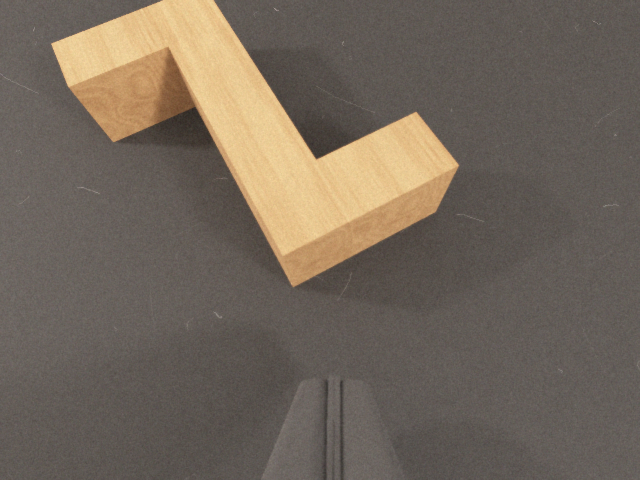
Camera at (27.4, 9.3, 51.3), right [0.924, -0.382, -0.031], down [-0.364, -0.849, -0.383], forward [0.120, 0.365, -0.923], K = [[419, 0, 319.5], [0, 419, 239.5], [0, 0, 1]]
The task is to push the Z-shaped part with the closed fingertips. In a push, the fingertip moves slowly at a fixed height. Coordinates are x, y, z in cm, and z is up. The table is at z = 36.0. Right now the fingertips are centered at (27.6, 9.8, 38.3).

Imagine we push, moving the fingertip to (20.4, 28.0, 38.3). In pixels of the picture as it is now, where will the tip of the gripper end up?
(10, 44)

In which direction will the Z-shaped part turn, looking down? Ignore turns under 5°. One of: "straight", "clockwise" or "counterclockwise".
straight
